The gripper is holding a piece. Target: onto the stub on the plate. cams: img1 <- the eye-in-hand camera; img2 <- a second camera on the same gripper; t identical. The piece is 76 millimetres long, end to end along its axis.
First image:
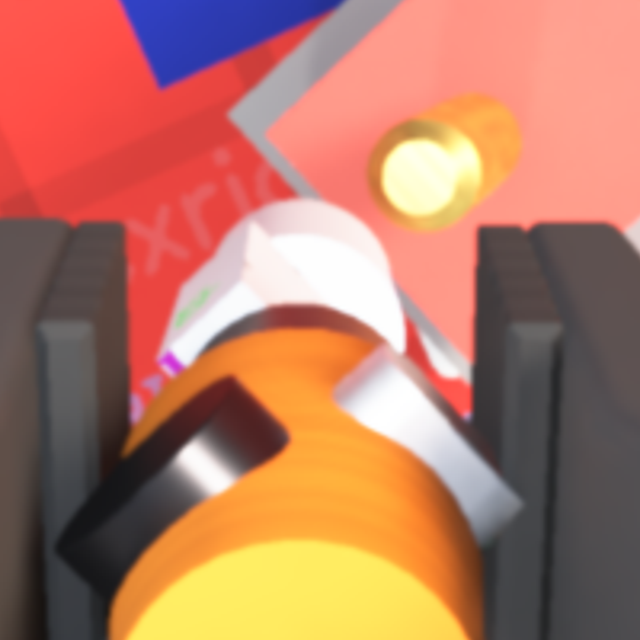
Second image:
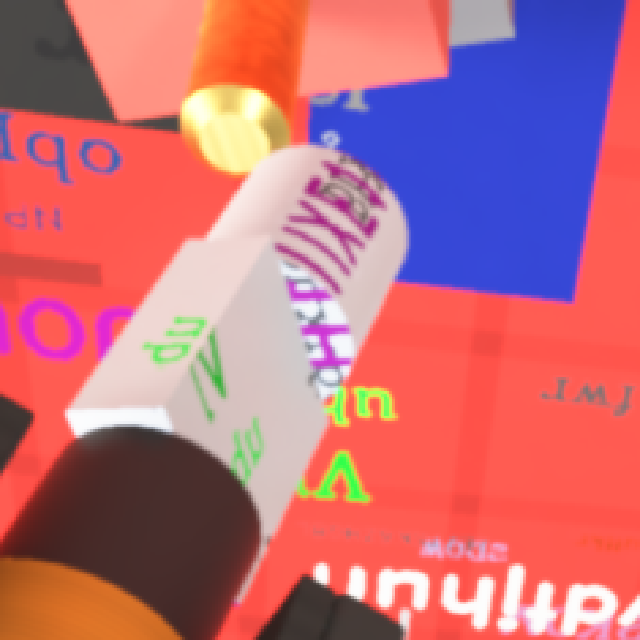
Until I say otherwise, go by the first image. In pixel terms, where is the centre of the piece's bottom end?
(300, 289)
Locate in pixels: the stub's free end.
(419, 178)
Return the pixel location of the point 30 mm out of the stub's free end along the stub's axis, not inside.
(335, 233)
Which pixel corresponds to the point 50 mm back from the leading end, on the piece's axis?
(299, 490)
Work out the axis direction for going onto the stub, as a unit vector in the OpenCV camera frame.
[0.17, -0.20, 0.96]
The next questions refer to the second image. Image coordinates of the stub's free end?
(234, 143)
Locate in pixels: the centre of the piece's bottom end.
(325, 222)
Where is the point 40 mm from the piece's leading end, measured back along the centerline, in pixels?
(144, 534)
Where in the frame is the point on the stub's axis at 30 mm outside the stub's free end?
(192, 379)
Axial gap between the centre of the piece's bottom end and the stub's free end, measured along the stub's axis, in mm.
14.0 mm
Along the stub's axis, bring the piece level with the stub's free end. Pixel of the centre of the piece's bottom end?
(336, 122)
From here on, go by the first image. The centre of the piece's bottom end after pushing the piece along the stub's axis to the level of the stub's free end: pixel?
(341, 259)
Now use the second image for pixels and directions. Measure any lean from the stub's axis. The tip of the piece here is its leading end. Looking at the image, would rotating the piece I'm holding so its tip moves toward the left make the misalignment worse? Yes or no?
No
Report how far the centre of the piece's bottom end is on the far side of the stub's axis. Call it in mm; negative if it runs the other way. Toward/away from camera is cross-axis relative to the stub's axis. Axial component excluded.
-4.2
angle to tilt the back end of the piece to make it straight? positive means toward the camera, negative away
-5°
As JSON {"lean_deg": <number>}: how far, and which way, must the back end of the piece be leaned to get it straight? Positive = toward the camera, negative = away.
{"lean_deg": -5}
